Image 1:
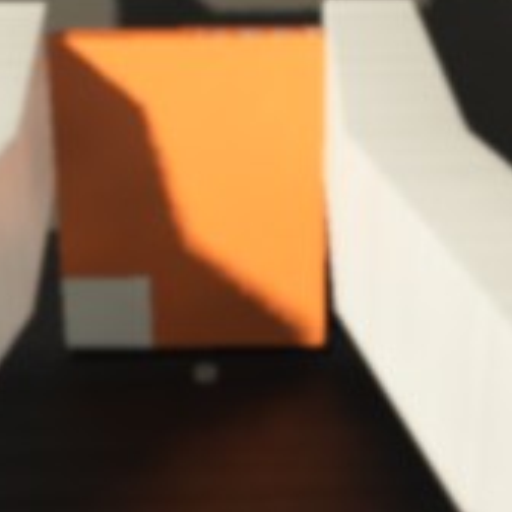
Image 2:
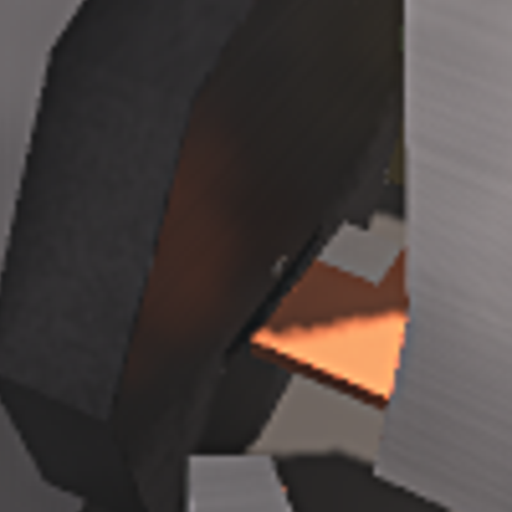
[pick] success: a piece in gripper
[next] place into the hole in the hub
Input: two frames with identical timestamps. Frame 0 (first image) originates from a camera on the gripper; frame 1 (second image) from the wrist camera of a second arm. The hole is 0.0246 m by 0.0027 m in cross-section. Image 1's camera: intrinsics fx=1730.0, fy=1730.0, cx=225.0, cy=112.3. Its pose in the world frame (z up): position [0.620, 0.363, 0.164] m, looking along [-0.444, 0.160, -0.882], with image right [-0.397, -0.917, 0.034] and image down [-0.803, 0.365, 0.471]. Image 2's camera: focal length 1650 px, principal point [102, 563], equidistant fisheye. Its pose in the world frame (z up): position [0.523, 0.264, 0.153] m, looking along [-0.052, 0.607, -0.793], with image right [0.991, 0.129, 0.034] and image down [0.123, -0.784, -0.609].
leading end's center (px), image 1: [194, 340]
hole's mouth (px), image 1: [204, 346]
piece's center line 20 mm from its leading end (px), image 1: [189, 155]
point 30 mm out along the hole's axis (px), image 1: [197, 67]
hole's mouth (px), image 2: [273, 295]
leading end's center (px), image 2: [298, 284]
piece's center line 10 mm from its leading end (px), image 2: [380, 318]
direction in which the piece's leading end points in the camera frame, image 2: [-0.87, -0.41, 0.28]
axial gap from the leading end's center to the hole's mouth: 2.3 mm
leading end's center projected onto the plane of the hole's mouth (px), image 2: [279, 276]
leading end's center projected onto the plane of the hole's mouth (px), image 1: [195, 360]
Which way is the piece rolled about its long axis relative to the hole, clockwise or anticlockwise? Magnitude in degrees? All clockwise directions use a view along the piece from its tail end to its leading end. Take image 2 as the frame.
2° clockwise
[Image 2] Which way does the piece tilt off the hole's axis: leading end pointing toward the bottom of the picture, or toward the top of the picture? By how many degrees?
0°
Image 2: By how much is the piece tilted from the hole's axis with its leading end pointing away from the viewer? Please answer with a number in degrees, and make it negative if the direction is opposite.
0
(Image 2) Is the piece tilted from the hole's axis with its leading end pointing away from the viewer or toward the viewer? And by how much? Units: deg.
0°
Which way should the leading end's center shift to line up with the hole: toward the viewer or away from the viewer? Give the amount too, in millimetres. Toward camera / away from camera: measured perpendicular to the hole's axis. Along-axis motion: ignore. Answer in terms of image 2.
0.8 mm away
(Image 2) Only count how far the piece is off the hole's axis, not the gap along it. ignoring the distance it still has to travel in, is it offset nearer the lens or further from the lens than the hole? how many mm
nearer the lens, 0.8 mm
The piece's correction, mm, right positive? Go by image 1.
0.9 mm
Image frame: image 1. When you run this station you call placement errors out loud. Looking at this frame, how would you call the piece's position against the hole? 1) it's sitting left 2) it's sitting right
1
